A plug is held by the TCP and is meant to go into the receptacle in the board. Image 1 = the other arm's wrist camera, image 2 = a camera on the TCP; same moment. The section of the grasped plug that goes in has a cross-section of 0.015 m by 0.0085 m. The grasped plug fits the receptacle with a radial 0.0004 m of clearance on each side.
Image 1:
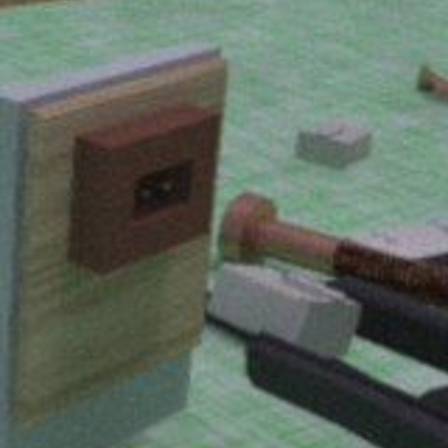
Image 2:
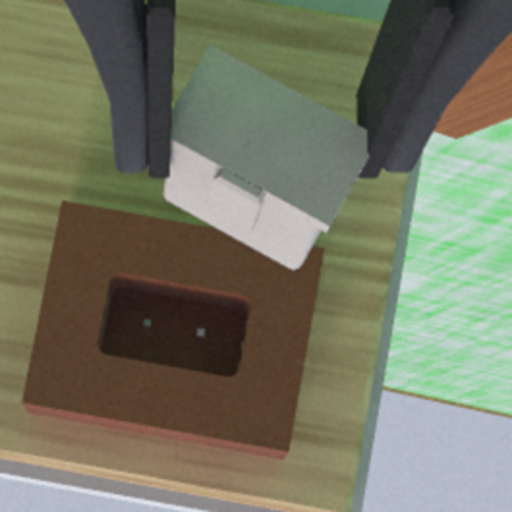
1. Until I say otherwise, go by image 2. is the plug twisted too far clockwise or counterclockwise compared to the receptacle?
clockwise
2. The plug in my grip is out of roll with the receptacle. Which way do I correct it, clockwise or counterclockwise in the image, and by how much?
Counterclockwise, by 19°.
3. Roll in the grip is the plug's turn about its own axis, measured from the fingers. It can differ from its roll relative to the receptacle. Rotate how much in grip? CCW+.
+29°
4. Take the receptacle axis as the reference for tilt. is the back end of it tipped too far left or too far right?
right
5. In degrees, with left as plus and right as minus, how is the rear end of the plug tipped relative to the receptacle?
-2°
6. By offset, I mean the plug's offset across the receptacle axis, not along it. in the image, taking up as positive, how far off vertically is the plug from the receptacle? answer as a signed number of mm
+8 mm
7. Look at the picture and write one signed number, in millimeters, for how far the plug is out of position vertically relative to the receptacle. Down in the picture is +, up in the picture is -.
-8 mm
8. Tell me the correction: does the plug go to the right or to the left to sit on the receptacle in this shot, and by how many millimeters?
To the left, 7 millimeters
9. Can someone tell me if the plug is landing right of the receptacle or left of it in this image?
It's landing right of it.
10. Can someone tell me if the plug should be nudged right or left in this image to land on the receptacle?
It should be nudged left.
